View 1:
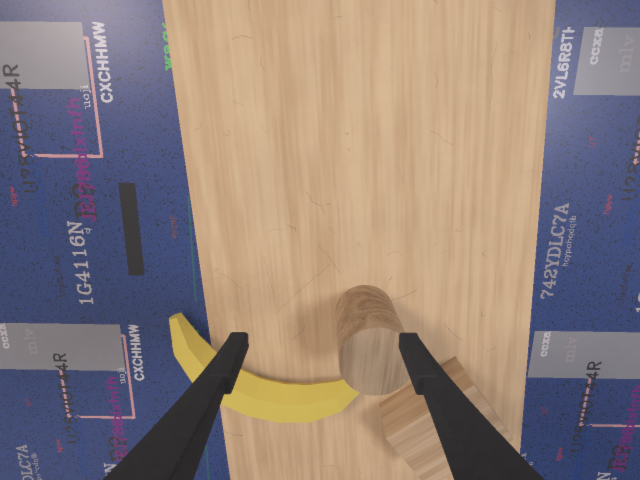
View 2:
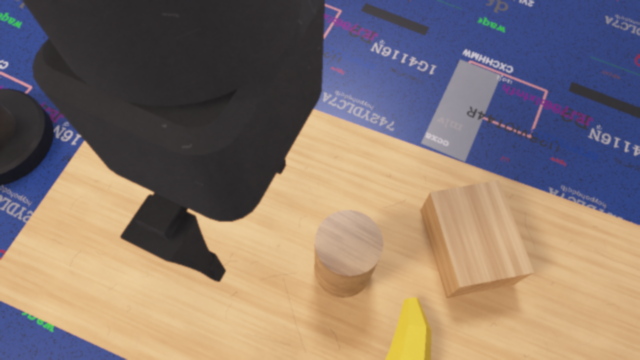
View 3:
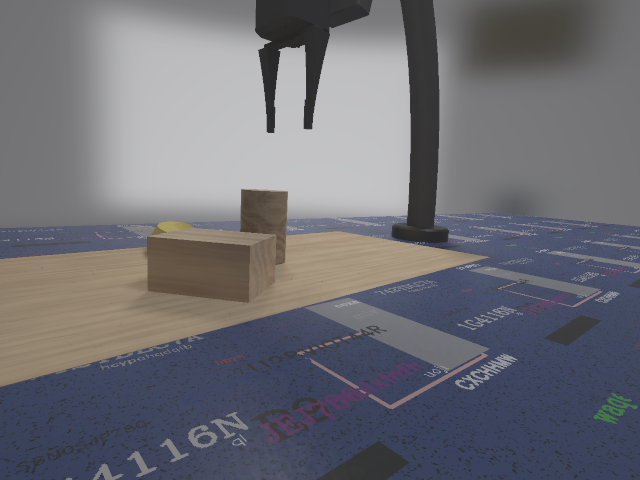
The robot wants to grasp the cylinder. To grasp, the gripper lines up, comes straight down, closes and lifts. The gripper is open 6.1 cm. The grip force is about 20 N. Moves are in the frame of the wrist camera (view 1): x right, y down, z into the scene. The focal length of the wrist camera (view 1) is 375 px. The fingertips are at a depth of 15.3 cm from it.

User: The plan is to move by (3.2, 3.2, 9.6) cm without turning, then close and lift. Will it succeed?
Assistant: Yes

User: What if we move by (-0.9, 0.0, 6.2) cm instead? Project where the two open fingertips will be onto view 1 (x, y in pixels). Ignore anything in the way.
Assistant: (254, 311) and (360, 311)

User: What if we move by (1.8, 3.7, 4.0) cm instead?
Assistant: (298, 392) and (416, 392)
